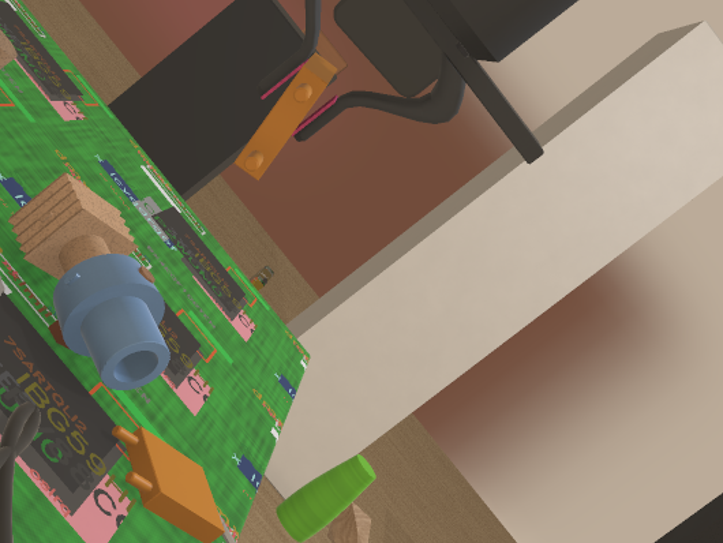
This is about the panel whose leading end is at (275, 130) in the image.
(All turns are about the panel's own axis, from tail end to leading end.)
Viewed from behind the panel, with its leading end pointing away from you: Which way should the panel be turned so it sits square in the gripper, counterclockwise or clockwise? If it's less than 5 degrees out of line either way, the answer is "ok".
Counterclockwise
